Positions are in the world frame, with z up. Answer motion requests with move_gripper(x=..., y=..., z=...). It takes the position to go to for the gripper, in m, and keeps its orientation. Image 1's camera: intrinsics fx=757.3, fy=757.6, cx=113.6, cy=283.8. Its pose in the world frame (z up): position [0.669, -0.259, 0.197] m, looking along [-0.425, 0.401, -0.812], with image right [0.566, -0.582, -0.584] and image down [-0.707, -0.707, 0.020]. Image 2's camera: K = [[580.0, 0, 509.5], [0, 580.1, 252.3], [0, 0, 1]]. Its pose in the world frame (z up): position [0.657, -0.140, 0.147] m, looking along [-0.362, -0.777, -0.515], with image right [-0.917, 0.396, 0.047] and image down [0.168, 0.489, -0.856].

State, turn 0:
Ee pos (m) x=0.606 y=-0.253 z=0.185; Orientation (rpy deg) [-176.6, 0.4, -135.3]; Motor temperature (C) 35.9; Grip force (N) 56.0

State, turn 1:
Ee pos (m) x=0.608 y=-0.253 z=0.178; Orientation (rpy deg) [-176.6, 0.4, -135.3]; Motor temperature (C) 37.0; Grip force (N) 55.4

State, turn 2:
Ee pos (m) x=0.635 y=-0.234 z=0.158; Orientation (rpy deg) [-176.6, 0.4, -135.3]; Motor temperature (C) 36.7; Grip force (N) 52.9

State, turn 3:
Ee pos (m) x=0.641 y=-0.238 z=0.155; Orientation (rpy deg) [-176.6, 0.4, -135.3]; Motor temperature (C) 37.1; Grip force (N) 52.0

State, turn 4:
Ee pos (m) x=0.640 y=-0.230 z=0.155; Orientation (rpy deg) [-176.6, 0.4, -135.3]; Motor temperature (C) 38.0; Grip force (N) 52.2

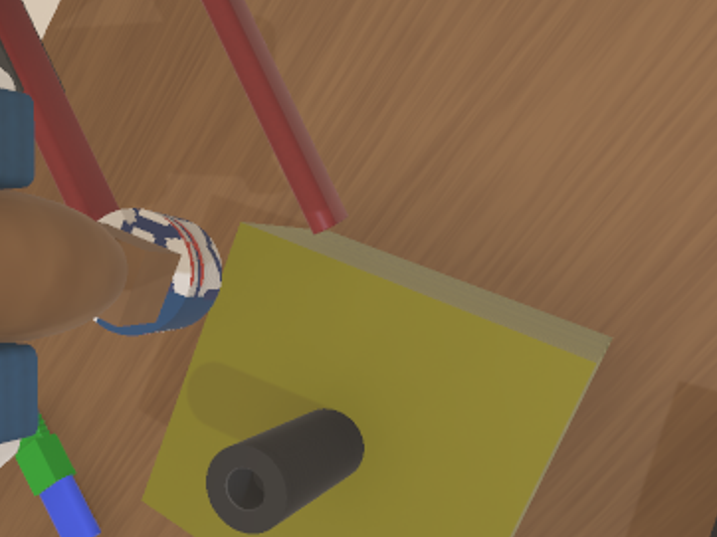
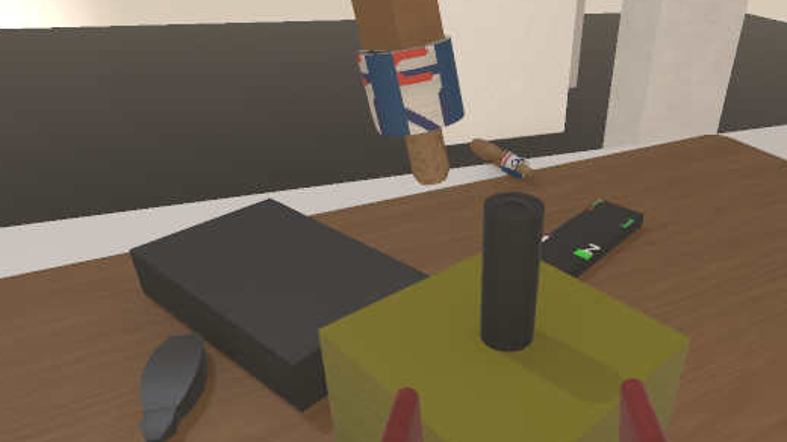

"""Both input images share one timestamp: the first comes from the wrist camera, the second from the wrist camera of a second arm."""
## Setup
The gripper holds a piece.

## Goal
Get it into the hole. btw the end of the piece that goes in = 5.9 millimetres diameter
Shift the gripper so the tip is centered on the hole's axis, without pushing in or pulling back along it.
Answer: move_gripper(x=0.615, y=-0.252, z=0.155)
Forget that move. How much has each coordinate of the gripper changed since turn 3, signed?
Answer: x=-0.001 y=0.008 z=0.000
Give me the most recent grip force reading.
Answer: 52.2 N
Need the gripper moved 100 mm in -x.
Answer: move_gripper(x=0.540, y=-0.230, z=0.155)
